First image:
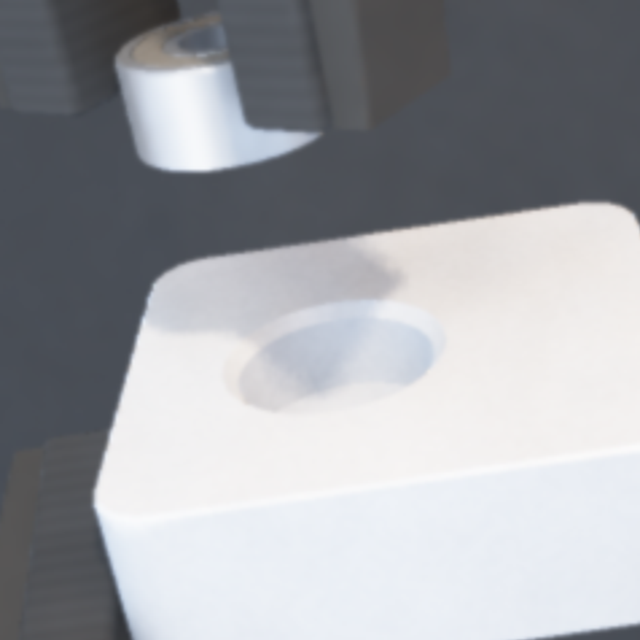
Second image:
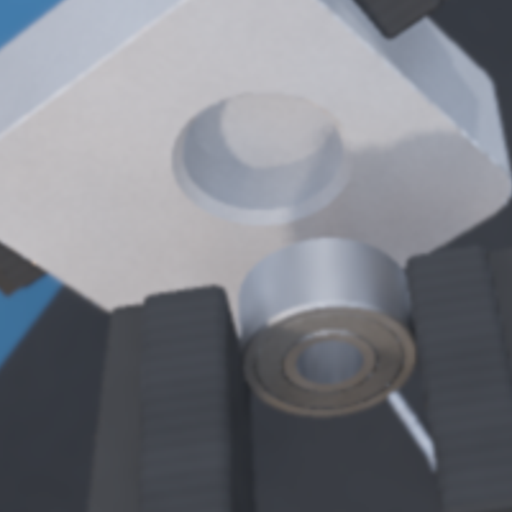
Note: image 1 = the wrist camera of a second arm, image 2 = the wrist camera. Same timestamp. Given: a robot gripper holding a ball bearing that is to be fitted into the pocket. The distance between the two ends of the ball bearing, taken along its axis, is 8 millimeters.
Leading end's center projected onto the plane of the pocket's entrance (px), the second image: [314, 153]
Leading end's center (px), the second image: [323, 297]
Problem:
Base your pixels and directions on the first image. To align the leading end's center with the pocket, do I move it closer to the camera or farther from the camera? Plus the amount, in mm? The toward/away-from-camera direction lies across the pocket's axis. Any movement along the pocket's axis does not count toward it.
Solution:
Closer, 3.4 mm
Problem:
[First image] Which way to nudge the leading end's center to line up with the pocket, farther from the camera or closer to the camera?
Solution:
Closer
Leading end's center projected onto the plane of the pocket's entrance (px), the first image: [282, 345]
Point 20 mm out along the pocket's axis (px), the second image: [267, 304]
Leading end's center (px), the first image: [237, 130]
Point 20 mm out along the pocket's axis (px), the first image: [292, 137]
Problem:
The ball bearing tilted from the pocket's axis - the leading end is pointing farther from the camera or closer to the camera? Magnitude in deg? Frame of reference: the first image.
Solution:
Closer, 1°
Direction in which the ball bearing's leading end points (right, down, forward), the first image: [0.15, 0.90, 0.42]
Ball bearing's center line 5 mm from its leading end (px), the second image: [327, 337]
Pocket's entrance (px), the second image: [263, 161]
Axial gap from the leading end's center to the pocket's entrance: 20.2 mm
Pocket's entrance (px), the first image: [334, 353]
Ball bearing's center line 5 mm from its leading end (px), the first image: [224, 72]
